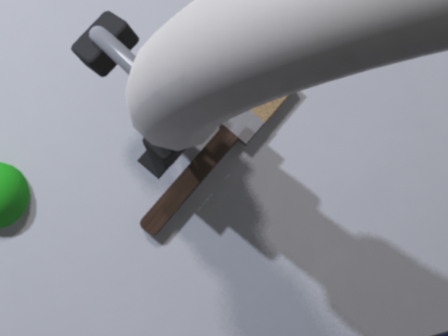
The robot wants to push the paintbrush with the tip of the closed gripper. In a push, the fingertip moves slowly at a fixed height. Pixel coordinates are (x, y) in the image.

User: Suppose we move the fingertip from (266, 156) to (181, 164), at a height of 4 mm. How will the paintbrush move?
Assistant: It slides, and turns clockwise by about 15° (seen from above).
